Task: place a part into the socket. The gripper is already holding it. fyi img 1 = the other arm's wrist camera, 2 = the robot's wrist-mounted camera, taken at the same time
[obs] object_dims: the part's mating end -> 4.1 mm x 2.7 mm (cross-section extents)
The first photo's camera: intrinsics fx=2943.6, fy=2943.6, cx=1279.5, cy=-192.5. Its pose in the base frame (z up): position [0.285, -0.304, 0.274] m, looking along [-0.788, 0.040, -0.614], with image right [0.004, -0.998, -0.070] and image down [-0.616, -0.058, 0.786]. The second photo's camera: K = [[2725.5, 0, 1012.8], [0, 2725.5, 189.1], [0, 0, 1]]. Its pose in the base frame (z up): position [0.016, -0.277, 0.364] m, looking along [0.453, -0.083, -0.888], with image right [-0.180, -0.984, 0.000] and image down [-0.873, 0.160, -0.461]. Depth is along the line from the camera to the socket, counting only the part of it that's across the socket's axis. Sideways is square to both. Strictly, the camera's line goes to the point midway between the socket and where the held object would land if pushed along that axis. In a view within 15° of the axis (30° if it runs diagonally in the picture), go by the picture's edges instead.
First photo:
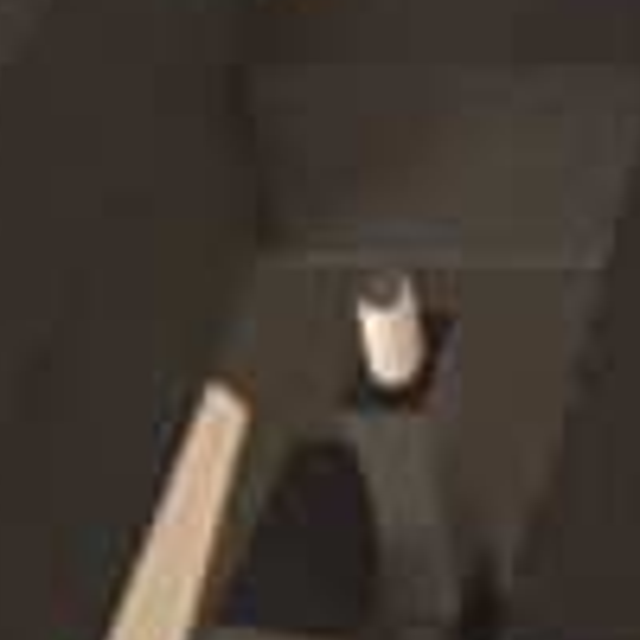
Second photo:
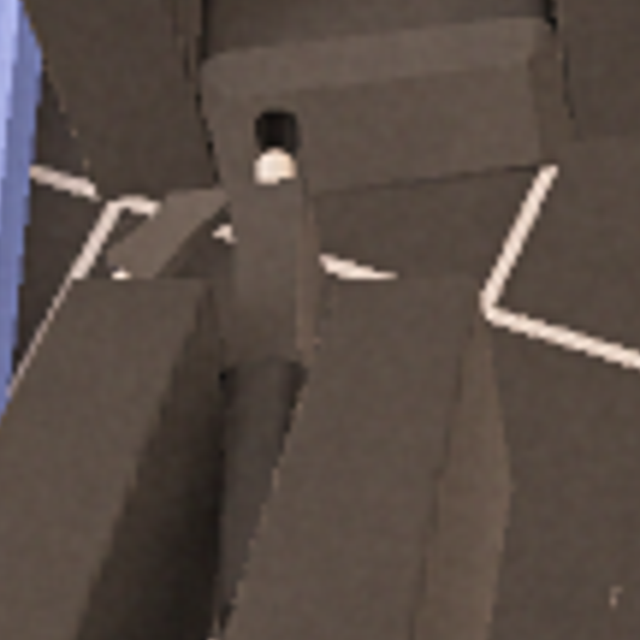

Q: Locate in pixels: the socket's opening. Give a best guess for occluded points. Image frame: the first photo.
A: (373, 231)
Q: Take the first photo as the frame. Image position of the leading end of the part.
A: (383, 290)
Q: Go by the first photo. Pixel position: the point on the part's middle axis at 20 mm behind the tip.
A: (428, 513)
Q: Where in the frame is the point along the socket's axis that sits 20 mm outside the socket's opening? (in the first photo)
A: (415, 481)
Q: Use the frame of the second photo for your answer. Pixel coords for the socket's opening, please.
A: (278, 134)
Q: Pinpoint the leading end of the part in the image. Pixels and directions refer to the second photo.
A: (277, 171)
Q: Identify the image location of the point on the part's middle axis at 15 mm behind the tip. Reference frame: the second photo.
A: (274, 314)
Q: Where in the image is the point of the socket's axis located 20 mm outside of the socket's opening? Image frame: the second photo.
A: (273, 300)
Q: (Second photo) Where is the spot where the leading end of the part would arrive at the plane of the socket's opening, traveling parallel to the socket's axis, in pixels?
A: (278, 135)
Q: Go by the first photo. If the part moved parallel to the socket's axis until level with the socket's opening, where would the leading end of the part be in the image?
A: (373, 230)
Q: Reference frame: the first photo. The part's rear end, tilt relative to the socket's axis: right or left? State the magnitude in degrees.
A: 1° right
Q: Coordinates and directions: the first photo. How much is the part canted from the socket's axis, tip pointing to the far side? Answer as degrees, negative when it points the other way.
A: -6
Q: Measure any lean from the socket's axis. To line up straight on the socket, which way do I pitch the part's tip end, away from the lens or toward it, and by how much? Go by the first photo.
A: Away from the lens, 6°
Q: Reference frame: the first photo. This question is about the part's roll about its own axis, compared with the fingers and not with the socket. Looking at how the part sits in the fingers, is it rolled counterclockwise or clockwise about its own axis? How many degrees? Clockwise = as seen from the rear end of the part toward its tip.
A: Can't tell exactly from this view: somewhere between 14° clockwise and 17° counterclockwise. A closer look or another angle would help.
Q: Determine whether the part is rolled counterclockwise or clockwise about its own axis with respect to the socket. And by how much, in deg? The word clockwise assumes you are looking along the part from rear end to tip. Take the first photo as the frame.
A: Hard to tell from this view: somewhere between 21° clockwise and 11° counterclockwise. I'd look again from closer, or from another side.
